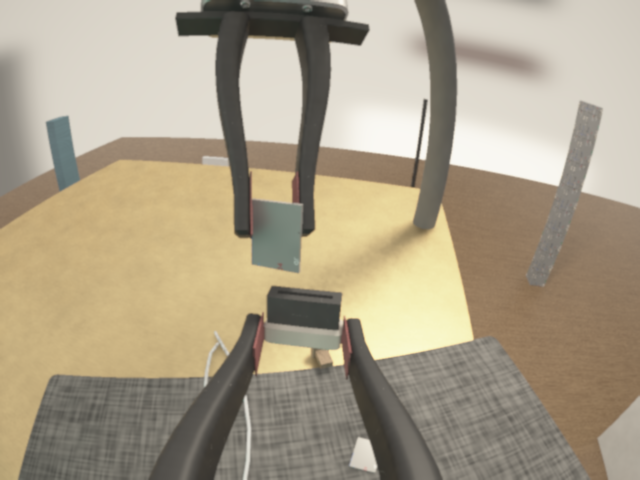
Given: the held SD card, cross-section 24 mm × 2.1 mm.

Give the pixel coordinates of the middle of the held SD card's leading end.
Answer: (275, 268)

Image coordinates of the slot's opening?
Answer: (305, 294)

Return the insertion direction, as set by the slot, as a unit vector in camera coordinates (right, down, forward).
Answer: [-0.06, 0.94, 0.33]

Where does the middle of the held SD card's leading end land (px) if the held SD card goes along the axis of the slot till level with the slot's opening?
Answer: (275, 282)

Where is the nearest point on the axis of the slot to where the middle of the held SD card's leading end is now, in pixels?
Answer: (305, 280)

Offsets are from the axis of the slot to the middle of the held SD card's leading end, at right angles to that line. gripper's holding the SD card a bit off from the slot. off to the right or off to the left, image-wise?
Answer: to the left

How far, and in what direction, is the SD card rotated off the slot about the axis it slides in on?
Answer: 11 degrees clockwise

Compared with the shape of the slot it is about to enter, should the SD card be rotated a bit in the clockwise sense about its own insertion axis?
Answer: No

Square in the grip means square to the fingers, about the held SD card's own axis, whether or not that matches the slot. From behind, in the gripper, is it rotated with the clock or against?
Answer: with

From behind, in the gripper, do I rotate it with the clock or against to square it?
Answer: against

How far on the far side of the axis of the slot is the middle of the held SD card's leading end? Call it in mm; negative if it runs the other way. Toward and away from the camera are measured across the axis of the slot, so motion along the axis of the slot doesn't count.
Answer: 11.8
